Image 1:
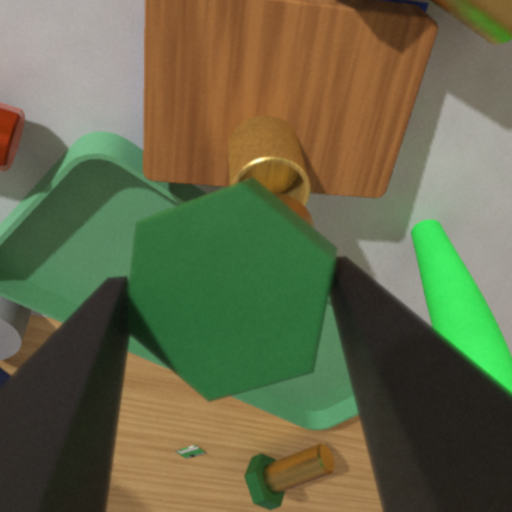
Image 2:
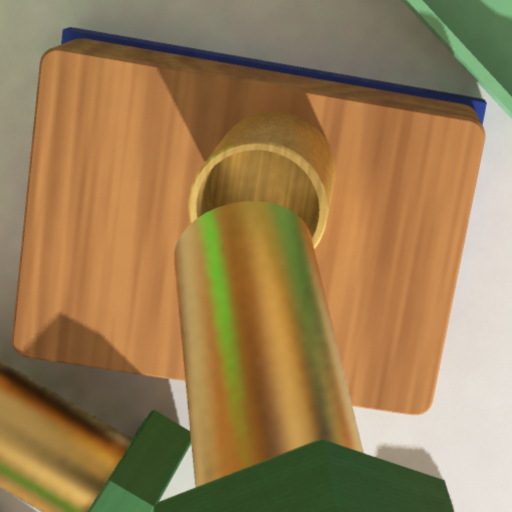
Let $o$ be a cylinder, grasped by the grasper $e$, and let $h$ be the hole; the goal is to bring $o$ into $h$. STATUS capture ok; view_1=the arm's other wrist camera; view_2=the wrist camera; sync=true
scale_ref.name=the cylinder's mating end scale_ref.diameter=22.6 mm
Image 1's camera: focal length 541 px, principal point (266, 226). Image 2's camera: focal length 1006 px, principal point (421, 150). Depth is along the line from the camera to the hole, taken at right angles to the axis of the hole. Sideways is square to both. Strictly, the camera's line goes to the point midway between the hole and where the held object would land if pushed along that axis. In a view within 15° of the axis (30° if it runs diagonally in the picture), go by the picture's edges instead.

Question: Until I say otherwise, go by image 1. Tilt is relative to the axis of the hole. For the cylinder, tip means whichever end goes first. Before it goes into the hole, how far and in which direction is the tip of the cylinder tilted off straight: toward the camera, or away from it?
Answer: 28° away from the camera
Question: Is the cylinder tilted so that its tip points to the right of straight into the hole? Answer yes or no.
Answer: yes
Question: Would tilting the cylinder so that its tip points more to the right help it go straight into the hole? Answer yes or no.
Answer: no
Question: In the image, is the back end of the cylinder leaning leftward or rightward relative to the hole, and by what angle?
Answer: Leftward, 10°
